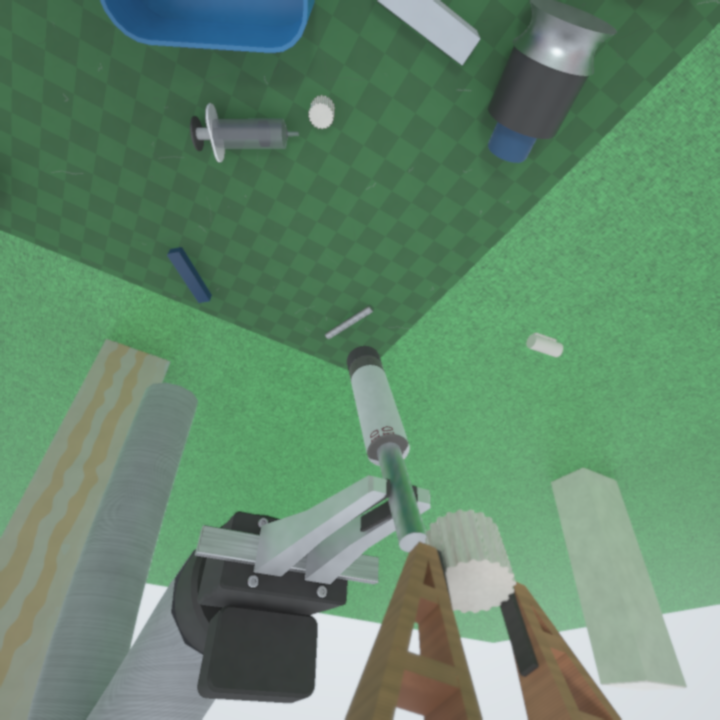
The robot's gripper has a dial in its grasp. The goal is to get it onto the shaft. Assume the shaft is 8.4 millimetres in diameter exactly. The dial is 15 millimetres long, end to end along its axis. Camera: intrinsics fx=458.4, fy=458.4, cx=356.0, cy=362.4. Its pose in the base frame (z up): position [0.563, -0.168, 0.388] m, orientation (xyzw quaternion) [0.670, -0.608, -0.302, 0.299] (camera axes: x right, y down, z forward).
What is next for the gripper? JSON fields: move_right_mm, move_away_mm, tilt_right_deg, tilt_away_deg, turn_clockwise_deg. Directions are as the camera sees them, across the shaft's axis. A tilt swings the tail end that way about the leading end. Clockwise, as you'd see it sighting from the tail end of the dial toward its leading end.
{"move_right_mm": -12.8, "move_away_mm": 8.0, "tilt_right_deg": 6, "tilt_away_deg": 6, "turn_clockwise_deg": 0}
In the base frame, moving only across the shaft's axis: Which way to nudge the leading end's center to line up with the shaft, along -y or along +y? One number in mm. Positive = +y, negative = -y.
8.8
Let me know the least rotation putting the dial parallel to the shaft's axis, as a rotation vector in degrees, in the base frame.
[7, -3, -3]
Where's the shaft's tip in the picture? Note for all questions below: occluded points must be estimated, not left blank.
(413, 542)
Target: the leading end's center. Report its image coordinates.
(461, 536)
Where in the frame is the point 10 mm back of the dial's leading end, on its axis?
(469, 569)
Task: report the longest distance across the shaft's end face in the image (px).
29
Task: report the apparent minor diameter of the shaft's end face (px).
18
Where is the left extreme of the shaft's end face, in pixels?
(399, 546)
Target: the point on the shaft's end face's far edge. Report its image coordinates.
(417, 550)
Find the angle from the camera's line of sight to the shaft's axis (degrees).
55
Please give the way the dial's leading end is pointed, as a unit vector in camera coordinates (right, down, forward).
[0.00, -0.47, 0.88]
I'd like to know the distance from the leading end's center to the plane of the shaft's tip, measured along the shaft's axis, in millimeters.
8.0
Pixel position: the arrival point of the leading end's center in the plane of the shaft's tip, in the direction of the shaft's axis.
(452, 511)
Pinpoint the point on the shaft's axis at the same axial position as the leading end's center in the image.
(420, 567)
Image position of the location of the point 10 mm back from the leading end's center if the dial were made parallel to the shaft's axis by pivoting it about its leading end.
(474, 570)
